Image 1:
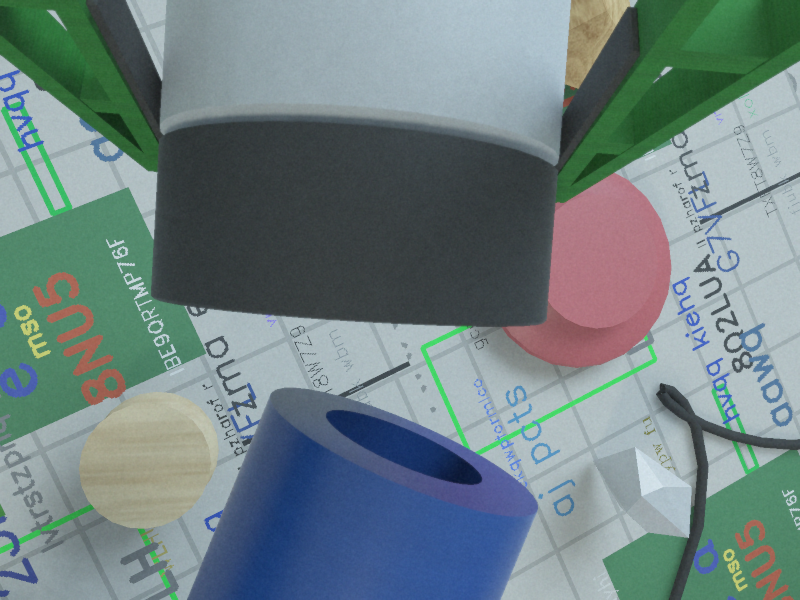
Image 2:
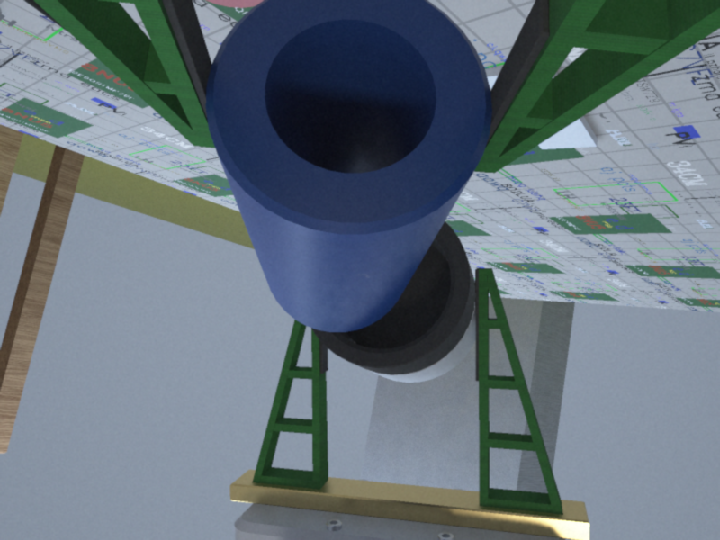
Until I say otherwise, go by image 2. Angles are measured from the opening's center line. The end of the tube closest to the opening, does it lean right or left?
It leans left.

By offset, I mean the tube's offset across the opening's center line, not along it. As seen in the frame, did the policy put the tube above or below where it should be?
Above

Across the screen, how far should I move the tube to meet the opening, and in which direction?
8 mm to the right

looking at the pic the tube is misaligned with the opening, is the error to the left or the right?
to the left
